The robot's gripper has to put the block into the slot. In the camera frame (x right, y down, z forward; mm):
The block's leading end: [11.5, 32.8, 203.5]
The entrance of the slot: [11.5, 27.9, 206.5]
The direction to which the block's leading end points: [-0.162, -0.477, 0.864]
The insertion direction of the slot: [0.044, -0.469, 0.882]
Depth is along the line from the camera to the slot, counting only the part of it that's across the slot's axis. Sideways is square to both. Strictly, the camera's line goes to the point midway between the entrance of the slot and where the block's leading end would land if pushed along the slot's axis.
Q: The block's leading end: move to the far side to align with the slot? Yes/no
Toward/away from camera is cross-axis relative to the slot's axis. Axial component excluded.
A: no

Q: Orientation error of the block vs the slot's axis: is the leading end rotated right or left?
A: left

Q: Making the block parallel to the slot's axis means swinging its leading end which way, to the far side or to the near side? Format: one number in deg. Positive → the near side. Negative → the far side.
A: -1
